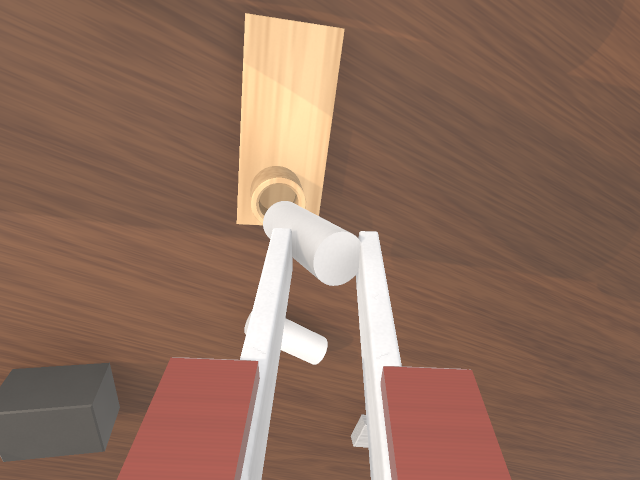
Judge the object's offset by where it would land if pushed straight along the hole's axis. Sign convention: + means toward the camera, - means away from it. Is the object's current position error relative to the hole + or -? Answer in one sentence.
The error is -.

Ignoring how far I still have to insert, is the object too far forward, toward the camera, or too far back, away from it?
It's too far back.

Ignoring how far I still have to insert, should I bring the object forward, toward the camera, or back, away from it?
I should bring it forward.

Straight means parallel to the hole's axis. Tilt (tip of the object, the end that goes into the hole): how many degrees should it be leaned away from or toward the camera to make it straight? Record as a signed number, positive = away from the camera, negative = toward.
-6°

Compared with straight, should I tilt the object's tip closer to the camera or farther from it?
Closer to the camera.

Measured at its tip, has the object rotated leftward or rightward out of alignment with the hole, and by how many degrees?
Leftward, 18°
